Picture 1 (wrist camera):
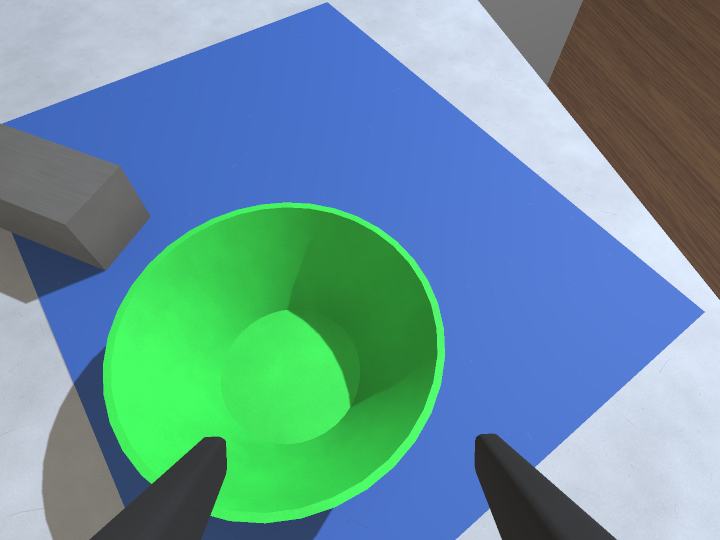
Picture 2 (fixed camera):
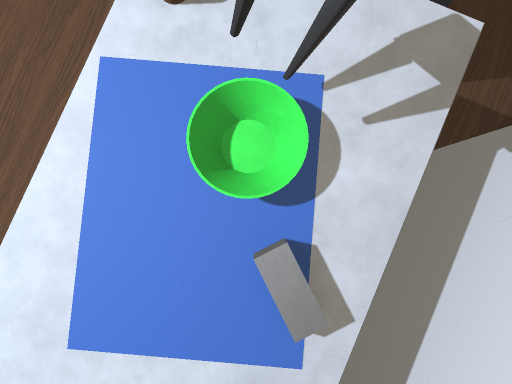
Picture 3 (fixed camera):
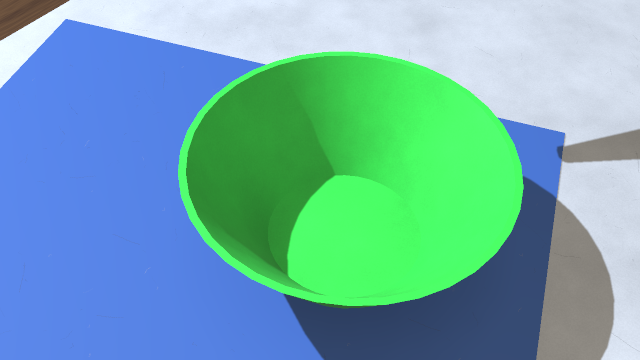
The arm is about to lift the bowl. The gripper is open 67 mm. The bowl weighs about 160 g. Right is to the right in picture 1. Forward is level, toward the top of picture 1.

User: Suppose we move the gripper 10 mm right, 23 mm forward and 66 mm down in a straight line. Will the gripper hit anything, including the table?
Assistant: No.
